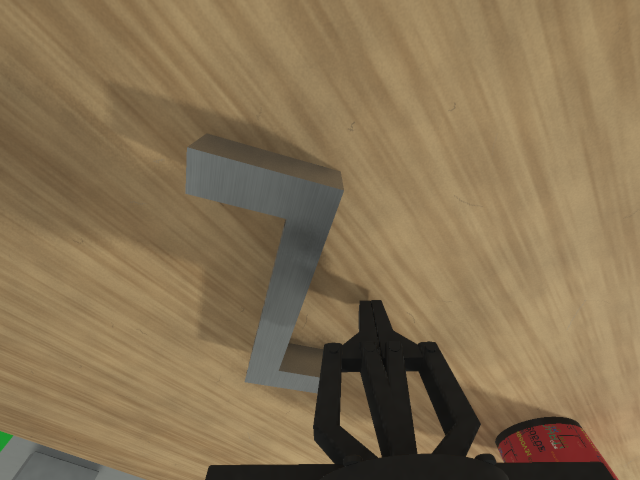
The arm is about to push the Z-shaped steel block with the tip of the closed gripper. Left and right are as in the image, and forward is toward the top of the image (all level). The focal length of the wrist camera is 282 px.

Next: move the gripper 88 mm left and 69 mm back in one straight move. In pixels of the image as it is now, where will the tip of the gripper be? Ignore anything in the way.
(224, 381)

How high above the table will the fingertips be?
4 mm

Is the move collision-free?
No
